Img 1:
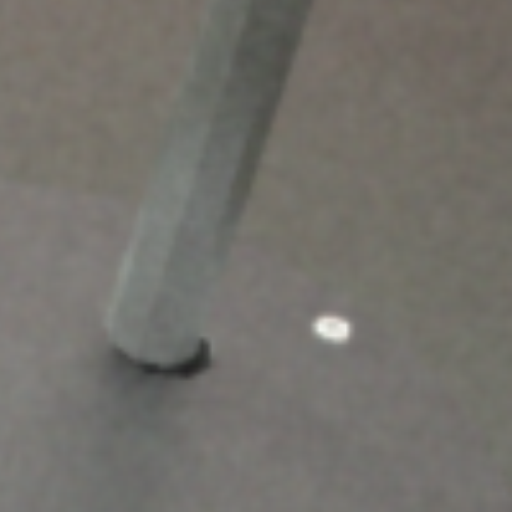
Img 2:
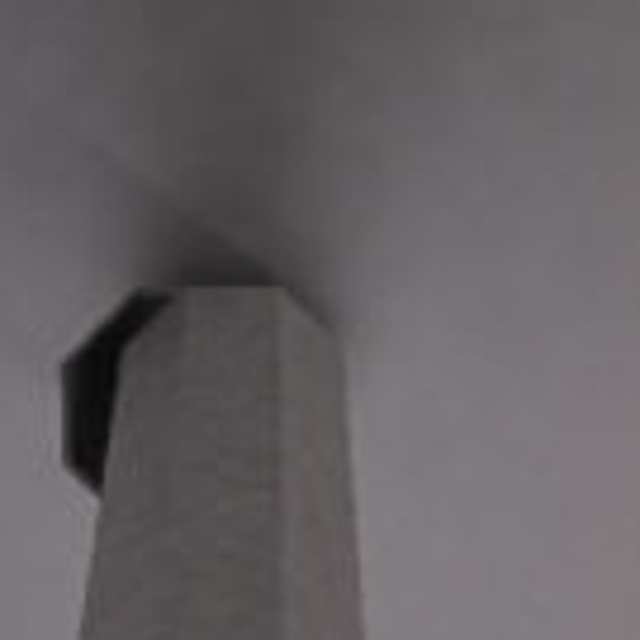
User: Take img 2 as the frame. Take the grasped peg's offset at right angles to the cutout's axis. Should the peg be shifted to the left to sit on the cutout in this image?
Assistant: Yes
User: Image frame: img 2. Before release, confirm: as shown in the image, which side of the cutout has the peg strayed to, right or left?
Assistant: Right
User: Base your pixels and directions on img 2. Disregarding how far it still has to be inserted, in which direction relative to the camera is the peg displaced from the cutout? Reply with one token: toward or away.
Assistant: toward
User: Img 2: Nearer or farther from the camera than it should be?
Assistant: nearer
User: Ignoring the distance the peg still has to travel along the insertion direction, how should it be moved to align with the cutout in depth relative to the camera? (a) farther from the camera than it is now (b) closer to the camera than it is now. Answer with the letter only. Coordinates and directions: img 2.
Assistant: a
